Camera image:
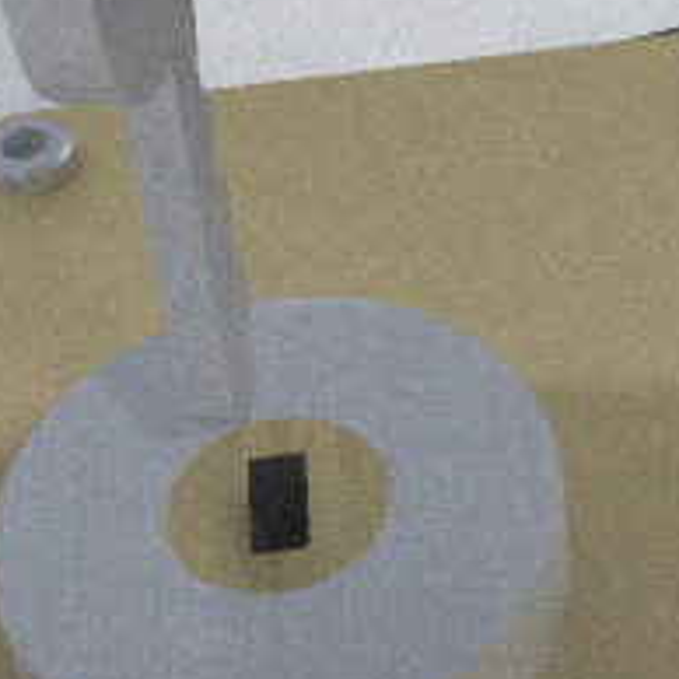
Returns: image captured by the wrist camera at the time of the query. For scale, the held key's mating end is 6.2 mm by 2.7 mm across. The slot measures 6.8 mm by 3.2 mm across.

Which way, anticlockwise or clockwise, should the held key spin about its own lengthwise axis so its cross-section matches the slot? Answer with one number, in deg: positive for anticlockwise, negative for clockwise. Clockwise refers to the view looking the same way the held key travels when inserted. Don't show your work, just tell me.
10

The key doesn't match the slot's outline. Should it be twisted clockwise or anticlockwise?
anticlockwise

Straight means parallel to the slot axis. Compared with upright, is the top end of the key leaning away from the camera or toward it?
away

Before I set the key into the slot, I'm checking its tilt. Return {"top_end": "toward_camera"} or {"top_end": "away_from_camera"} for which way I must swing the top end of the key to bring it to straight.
{"top_end": "toward_camera"}

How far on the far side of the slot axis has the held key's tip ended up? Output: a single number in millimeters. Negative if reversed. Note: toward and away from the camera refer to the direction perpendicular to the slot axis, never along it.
3.5

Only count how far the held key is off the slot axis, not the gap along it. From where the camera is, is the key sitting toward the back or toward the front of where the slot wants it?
back

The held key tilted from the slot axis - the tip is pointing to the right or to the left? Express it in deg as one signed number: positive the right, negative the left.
-1

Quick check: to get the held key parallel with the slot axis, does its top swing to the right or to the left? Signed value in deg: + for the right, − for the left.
-1

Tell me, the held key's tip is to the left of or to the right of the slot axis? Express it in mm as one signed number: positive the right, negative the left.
-1.6

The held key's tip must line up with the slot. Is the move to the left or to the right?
Right
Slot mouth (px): (278, 503)
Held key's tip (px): (227, 411)
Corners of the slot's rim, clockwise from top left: (247, 459), (305, 451), (310, 547), (250, 556)
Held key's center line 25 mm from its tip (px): (160, 52)
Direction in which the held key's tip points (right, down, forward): [-0.01, 0.78, 0.63]
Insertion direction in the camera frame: [0.00, 0.76, 0.66]
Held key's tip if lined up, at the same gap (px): (268, 452)
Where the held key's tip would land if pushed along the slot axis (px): (238, 462)
